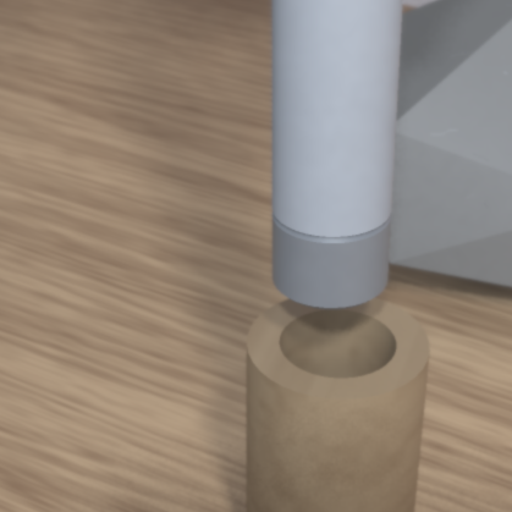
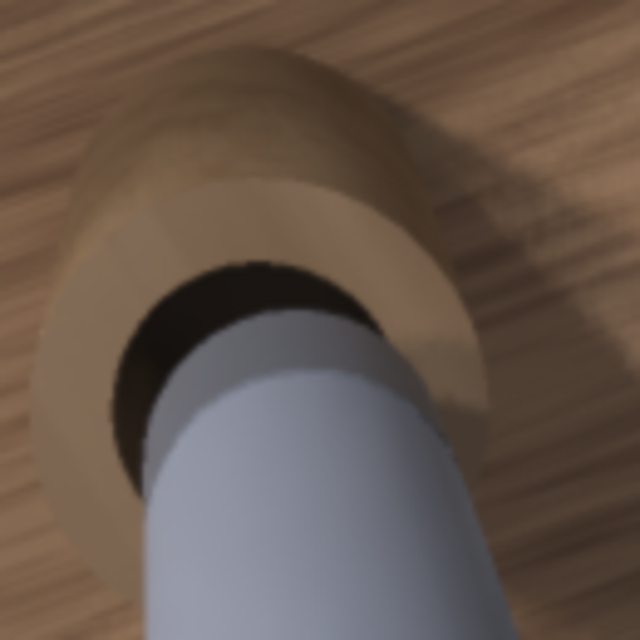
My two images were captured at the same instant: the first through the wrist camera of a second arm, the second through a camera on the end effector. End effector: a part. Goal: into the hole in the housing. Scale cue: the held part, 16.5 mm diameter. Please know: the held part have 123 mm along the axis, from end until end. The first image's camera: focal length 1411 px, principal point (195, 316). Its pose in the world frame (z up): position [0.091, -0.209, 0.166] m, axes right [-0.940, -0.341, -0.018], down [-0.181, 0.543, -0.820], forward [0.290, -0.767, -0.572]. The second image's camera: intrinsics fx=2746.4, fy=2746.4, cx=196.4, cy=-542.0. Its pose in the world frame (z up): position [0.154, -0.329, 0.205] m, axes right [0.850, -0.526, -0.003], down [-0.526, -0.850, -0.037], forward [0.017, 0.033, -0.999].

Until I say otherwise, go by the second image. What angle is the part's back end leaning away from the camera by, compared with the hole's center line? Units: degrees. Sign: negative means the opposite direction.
1
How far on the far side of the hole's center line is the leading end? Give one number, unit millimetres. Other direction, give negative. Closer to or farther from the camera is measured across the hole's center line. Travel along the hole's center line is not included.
-0.3
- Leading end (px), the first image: (329, 282)
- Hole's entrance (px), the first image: (337, 342)
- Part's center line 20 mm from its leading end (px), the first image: (332, 157)
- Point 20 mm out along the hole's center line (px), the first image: (343, 226)
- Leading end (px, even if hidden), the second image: (294, 457)
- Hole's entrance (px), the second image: (258, 410)
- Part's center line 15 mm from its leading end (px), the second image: (313, 560)
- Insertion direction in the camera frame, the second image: [0.00, 0.04, 1.00]
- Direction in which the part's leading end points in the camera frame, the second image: [-0.03, 0.03, 1.00]
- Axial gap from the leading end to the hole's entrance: 9.9 mm
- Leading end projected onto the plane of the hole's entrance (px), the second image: (289, 402)
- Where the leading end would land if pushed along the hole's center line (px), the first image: (327, 338)
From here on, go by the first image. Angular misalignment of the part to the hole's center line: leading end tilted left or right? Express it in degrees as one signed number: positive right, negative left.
1
